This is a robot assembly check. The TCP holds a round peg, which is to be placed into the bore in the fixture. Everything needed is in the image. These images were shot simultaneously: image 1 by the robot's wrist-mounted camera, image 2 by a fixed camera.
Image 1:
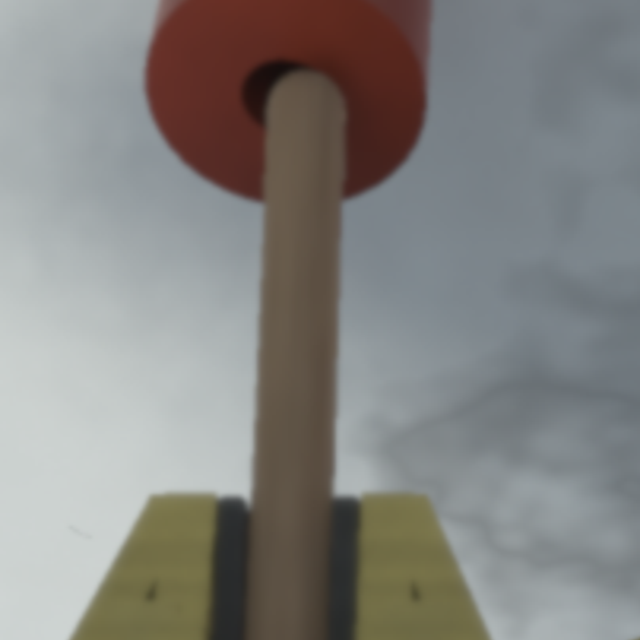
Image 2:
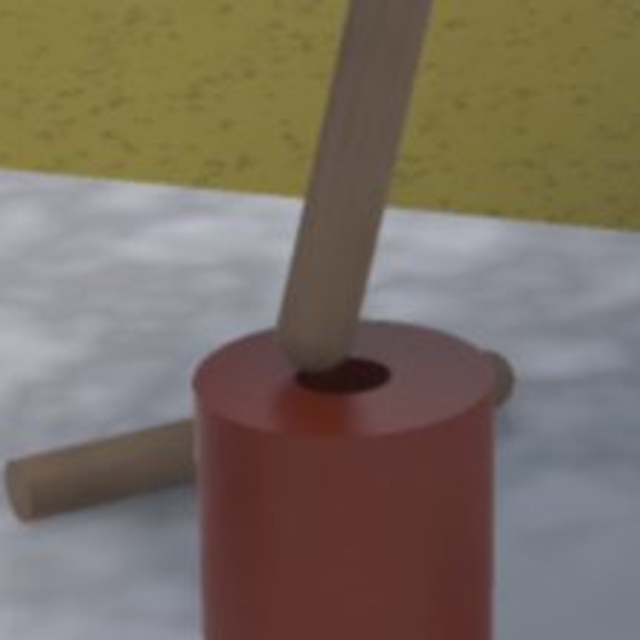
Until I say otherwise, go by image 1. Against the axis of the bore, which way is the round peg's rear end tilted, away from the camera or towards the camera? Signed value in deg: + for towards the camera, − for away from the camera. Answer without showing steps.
-17
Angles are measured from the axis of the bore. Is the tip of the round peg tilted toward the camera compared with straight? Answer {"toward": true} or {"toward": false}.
{"toward": true}
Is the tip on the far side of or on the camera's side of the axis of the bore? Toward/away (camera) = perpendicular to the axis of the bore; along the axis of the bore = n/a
Camera's side
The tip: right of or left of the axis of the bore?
Right
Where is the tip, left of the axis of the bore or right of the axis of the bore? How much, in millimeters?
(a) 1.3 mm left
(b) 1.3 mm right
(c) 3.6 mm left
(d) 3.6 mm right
b
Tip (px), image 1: x=307, y=79
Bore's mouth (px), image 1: x=286, y=97
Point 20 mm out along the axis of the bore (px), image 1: x=261, y=292
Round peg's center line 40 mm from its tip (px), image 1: x=288, y=619
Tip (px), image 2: x=306, y=369
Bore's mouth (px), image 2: x=343, y=375
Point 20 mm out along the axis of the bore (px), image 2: x=337, y=85
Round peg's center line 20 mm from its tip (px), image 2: x=374, y=73
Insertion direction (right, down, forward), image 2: [0.05, 0.87, 0.49]
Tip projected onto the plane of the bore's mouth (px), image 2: x=306, y=374
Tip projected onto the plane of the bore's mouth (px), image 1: x=308, y=76
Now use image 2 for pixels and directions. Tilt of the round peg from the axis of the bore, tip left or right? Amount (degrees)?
Left, 14°
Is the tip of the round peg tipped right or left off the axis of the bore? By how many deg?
Left, 14°
